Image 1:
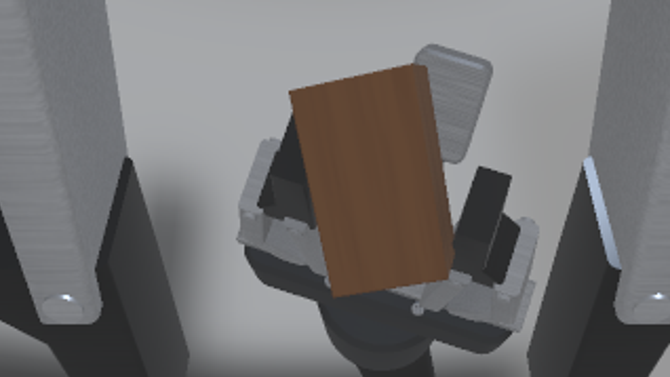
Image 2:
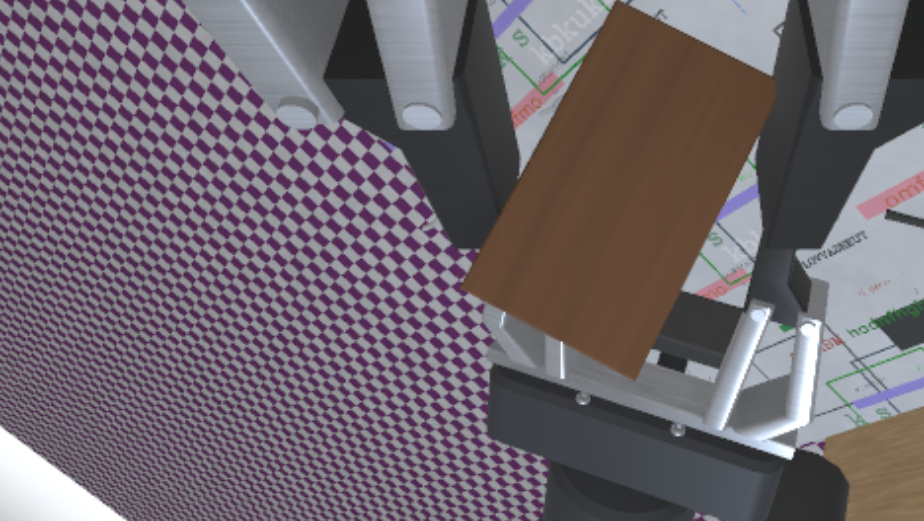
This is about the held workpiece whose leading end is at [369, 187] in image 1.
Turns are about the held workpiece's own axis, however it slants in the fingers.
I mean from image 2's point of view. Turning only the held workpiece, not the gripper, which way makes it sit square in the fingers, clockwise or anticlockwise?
anticlockwise
